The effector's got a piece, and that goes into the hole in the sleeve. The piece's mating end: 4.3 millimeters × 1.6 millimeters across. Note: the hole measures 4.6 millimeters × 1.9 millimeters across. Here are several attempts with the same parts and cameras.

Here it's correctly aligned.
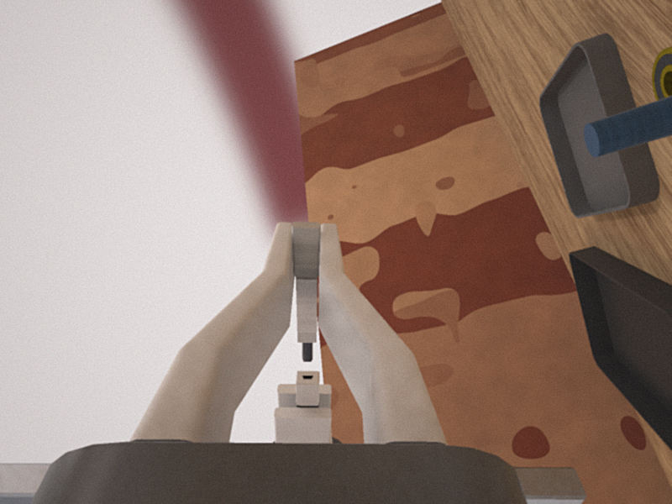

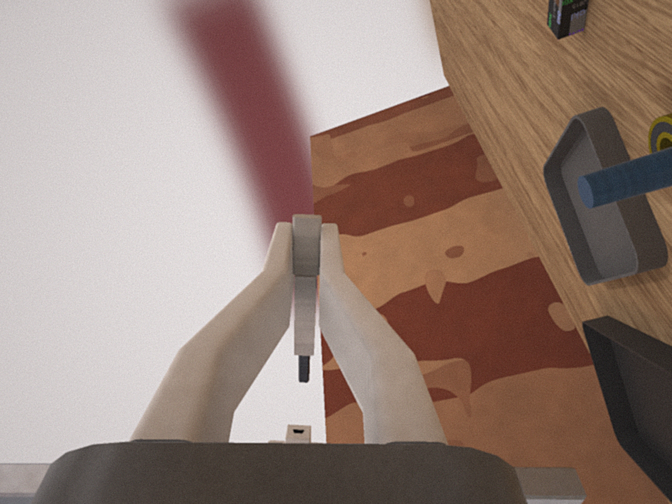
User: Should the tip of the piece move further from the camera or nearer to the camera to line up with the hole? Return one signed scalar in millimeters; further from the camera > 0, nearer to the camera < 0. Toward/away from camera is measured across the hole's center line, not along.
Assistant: -3.6
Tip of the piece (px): (303, 381)
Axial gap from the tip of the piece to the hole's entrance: 22.7 mm

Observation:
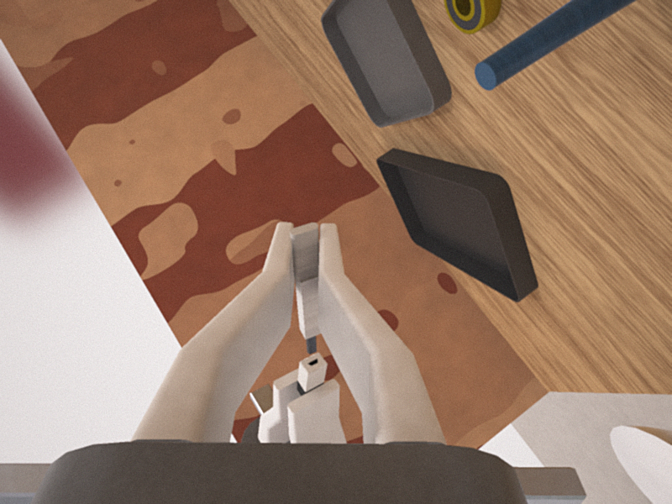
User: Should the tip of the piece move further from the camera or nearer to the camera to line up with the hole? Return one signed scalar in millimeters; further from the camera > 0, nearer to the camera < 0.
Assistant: -1.1
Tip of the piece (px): (312, 351)
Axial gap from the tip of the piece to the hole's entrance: 6.2 mm

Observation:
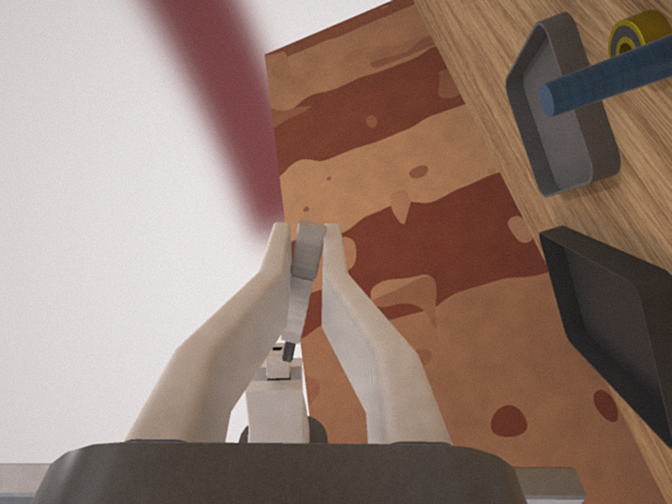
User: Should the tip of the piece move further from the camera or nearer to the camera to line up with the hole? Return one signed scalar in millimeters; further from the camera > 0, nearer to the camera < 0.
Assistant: 7.7
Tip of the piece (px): (287, 360)
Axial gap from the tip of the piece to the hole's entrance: 1.8 mm

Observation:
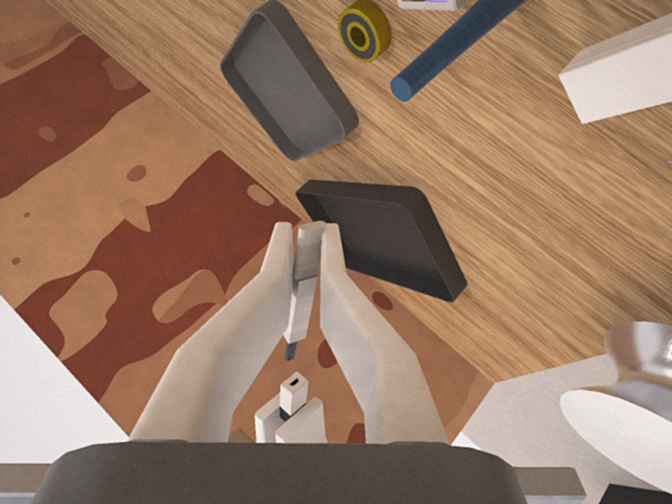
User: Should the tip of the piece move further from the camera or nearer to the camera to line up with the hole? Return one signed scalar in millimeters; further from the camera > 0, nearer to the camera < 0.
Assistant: -2.7
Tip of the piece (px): (289, 358)
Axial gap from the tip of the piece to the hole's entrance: 11.5 mm
